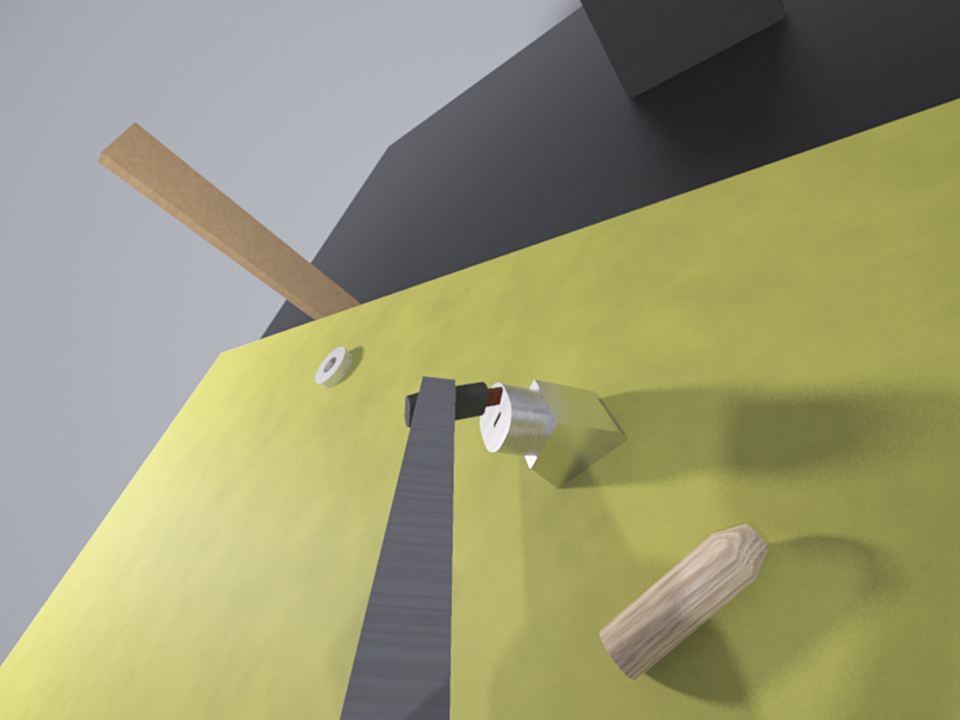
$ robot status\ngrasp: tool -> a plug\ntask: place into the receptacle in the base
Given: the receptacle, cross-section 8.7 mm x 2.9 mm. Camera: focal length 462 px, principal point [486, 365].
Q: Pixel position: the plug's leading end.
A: [500, 395]

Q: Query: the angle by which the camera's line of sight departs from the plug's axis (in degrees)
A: 64

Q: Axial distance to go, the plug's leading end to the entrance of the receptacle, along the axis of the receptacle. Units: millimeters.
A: 15.4 mm

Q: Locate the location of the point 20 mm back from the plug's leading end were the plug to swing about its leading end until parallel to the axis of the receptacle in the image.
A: [450, 386]

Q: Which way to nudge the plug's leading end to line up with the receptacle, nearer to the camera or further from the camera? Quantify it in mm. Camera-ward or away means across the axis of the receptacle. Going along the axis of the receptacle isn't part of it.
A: 31.7 mm further

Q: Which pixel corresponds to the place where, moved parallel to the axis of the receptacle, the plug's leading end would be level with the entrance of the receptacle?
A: [536, 401]

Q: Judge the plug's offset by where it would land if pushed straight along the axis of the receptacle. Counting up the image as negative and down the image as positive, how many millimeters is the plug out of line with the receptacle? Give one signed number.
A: -9.6 mm

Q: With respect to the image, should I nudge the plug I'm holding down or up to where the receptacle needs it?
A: down

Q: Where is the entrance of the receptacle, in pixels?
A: [497, 419]
